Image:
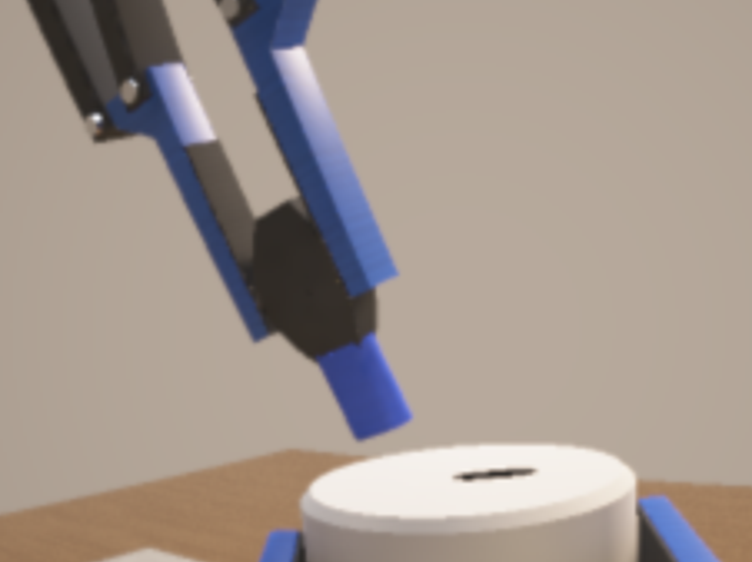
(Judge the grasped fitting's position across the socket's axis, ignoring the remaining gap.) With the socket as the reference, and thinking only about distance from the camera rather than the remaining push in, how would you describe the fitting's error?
Further from the camera than the target

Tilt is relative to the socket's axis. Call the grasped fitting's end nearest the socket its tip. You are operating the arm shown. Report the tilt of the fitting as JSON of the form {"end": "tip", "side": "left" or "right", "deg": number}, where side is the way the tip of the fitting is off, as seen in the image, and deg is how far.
{"end": "tip", "side": "right", "deg": 21}

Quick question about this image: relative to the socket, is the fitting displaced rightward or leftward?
It's displaced leftward.
